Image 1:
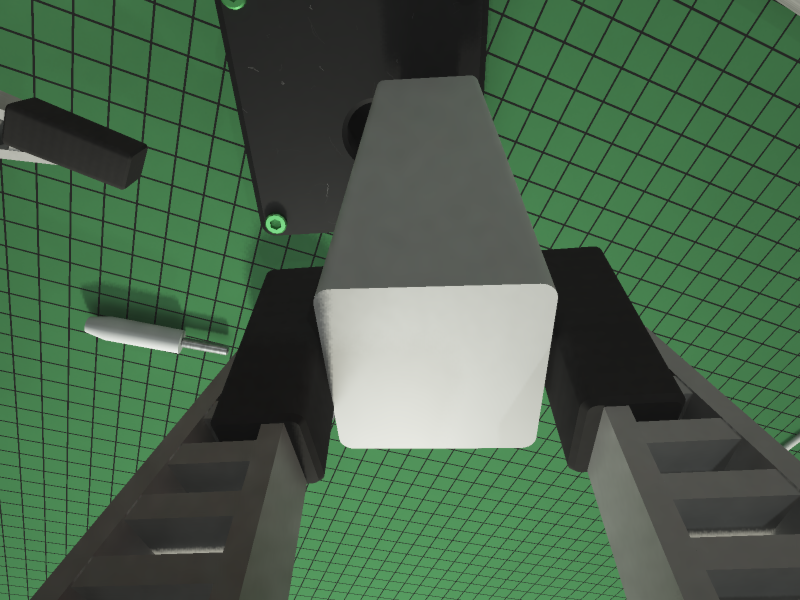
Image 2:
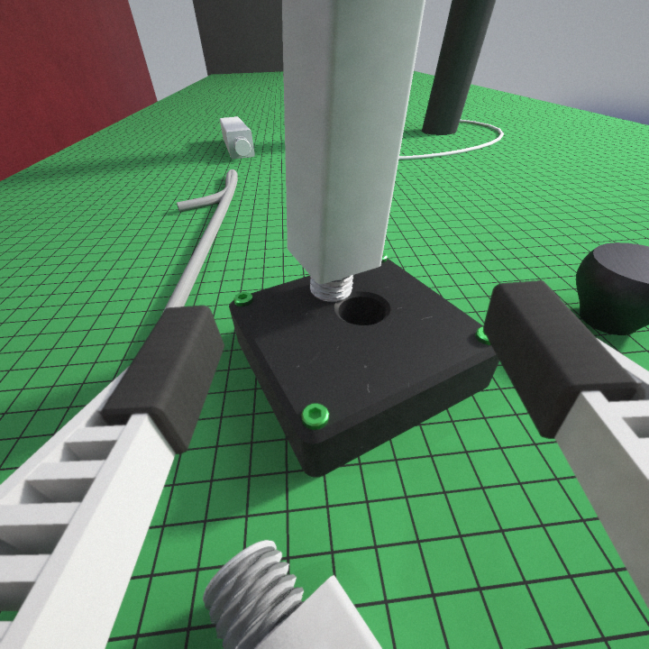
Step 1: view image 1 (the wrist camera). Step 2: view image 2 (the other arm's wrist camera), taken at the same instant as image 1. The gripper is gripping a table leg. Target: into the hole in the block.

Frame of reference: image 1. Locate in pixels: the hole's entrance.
(376, 134)
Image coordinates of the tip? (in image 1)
(427, 115)
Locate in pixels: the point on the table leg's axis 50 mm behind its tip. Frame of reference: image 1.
(429, 182)
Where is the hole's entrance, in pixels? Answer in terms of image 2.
(362, 307)
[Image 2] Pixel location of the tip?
(330, 289)
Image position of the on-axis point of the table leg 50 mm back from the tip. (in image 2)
(341, 143)
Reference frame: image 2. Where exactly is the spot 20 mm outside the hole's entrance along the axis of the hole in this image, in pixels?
(365, 256)
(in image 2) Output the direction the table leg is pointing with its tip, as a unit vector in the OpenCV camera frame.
[-0.04, 0.72, 0.70]
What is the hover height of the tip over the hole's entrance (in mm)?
0.8 mm
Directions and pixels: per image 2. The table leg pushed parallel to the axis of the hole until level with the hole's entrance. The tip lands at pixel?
(330, 291)
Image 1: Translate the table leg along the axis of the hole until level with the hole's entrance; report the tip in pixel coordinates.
(427, 114)
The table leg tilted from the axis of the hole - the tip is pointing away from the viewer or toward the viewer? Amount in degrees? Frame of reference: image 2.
away, 4 degrees
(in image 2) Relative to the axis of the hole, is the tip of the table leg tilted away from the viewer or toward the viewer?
away
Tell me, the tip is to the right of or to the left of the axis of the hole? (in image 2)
left
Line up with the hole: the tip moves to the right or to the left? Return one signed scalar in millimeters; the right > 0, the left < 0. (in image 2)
11.5
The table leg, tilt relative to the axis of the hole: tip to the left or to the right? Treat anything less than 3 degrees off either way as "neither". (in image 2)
left
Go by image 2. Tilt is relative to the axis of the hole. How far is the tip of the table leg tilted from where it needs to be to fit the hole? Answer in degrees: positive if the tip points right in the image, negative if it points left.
-4°
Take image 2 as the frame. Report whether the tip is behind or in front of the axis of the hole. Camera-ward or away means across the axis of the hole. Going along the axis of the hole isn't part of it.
behind
